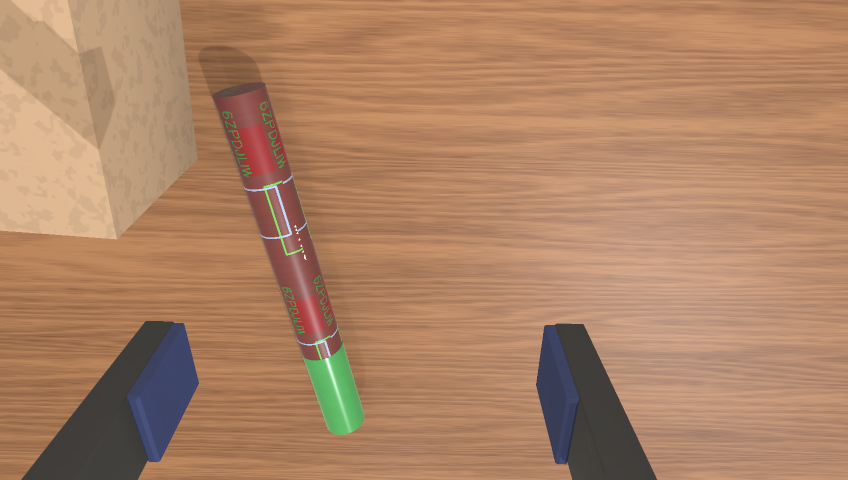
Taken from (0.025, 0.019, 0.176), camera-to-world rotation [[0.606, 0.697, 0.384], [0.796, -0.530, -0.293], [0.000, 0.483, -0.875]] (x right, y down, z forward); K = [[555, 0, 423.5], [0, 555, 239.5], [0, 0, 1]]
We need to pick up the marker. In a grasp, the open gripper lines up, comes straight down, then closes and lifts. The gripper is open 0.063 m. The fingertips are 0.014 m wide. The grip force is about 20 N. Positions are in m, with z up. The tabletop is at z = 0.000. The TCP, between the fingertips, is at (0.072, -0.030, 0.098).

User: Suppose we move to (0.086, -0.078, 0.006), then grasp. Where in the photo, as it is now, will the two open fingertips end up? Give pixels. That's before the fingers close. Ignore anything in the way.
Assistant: (226, 271) and (400, 272)

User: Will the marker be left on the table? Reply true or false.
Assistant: false

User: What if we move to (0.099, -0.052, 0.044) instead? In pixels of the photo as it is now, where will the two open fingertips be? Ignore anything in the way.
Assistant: (278, 324) and (490, 325)

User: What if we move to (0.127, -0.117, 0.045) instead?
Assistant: (203, 466) and (383, 467)
